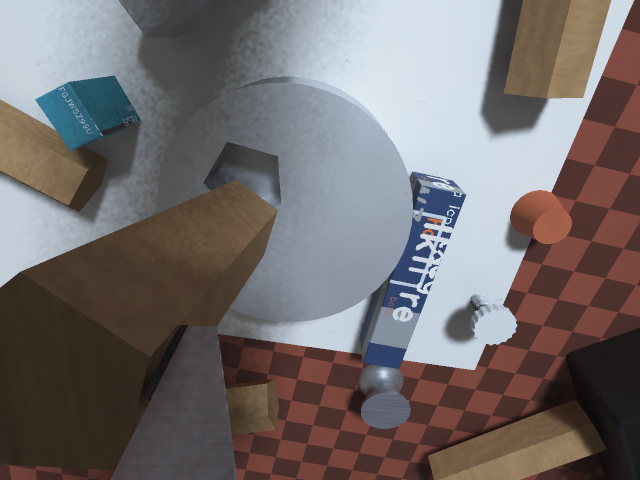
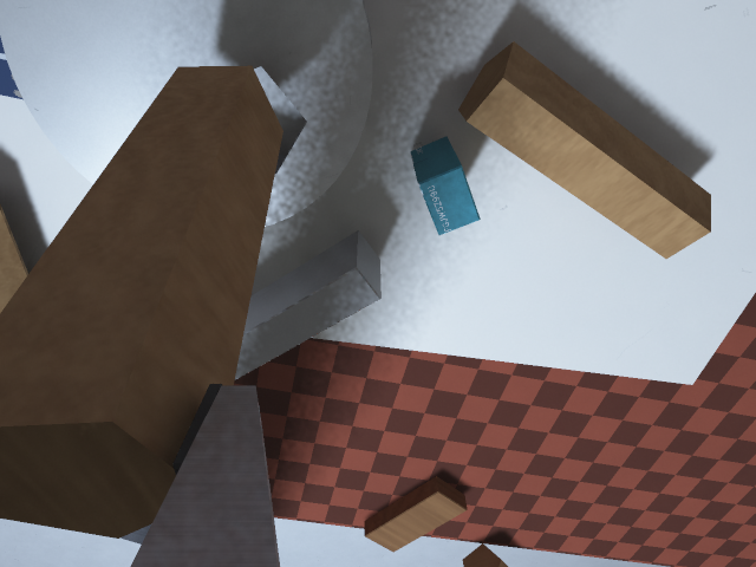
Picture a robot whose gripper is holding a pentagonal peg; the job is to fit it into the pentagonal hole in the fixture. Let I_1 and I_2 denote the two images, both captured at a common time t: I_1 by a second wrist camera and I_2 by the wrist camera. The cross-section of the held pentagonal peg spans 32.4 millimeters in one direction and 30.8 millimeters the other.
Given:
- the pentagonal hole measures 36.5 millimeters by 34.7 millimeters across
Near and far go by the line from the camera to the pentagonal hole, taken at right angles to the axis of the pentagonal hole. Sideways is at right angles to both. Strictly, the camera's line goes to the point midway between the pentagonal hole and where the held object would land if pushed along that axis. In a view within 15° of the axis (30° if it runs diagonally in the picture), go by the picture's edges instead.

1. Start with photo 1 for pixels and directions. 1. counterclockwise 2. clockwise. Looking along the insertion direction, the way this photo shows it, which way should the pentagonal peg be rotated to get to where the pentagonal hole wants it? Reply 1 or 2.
1
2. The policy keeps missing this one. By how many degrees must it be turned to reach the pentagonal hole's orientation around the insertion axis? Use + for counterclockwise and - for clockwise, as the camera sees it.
20°
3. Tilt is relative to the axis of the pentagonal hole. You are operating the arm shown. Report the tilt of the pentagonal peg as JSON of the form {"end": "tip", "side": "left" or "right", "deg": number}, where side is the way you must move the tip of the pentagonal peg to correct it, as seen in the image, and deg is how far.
{"end": "tip", "side": "left", "deg": 8}
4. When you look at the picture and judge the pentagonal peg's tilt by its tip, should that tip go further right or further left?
The tip should go further left.
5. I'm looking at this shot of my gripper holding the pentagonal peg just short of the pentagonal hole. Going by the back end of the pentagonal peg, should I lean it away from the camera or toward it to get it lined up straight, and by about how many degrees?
Away from the camera, 8°
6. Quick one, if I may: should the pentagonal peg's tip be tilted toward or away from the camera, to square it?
Toward
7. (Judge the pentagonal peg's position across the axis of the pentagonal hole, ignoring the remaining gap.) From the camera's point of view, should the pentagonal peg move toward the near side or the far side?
Toward the near side.
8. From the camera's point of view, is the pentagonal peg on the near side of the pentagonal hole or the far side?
The far side.
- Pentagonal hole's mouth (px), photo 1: (245, 181)
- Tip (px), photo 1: (238, 222)
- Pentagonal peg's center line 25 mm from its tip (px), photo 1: (220, 237)
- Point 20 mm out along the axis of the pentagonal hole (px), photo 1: (236, 196)
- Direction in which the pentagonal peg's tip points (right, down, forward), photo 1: [0.06, -0.25, 0.97]
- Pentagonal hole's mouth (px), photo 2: (252, 123)
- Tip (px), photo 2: (225, 115)
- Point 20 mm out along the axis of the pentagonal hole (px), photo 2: (239, 139)
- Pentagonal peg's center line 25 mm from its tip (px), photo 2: (208, 155)
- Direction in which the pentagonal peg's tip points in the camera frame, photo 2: [-0.06, -0.67, 0.74]
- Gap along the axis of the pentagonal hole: 26.3 mm
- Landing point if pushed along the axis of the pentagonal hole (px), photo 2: (245, 97)
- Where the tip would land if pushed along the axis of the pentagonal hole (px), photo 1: (249, 199)
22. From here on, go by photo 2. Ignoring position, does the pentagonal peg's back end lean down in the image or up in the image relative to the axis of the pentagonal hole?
Down
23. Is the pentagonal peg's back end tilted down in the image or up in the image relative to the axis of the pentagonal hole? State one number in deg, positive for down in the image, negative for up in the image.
11
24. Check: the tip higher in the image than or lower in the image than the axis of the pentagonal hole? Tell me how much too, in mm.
Higher, 8.6 mm
